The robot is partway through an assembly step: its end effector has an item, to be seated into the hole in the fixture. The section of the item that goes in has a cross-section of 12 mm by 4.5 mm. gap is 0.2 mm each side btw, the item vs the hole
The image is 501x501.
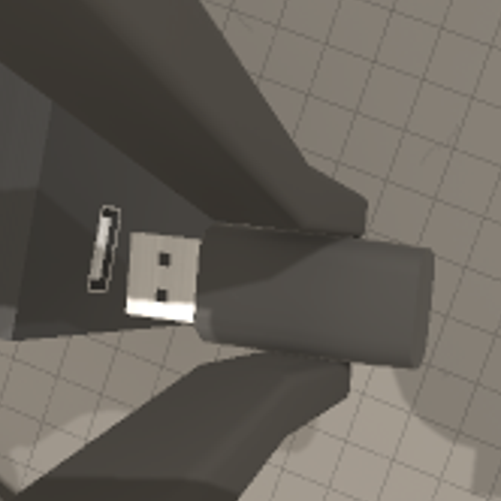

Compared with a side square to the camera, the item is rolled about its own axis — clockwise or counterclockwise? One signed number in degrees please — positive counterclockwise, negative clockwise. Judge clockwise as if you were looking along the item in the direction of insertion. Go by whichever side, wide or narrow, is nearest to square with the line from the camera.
4
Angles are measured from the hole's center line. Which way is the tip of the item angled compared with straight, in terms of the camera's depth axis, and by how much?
Away from the camera, 5°
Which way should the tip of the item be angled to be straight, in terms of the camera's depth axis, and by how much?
Toward the camera, 5°
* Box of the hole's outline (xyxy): [88, 207, 120, 289]
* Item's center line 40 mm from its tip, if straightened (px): (395, 333)
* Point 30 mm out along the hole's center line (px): (293, 293)
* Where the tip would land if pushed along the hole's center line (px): (93, 263)
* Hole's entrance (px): (104, 249)
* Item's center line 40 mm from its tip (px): (395, 305)
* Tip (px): (136, 273)
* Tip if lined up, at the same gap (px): (146, 259)
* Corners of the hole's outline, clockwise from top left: (103, 207), (120, 210), (106, 289), (88, 289)
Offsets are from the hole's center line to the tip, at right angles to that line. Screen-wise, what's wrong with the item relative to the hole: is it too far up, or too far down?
It's too far down on the screen.
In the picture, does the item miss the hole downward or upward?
It misses downward in the picture.
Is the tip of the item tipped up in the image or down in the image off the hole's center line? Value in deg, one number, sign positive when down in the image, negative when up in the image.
5
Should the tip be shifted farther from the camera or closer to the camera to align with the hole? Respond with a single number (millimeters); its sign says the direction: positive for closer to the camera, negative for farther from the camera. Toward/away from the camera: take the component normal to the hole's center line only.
-2.2
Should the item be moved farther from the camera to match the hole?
Yes
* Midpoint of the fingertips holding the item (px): (315, 294)
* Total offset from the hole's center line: 3.2 mm
